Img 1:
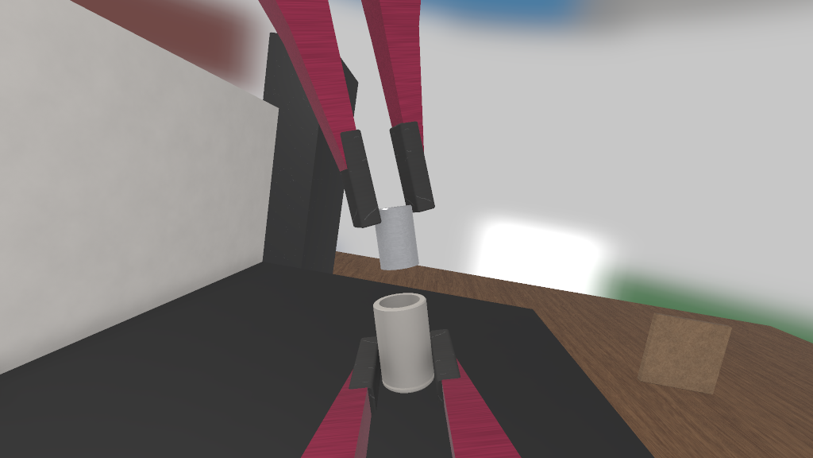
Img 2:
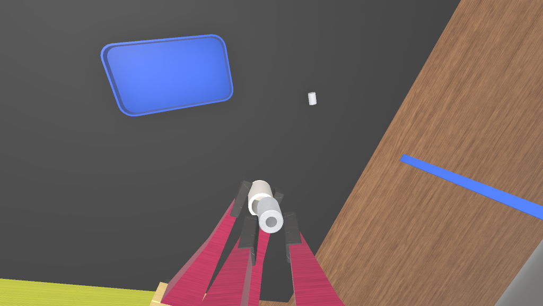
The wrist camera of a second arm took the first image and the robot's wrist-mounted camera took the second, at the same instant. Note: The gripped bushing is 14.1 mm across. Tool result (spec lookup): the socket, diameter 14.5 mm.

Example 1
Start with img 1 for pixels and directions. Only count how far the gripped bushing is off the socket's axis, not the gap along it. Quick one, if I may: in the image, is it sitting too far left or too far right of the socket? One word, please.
right
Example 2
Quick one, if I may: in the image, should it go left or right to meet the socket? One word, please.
left
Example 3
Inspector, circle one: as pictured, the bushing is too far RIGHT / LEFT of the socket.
Right
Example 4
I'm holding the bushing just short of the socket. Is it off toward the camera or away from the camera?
It's off away from the camera.
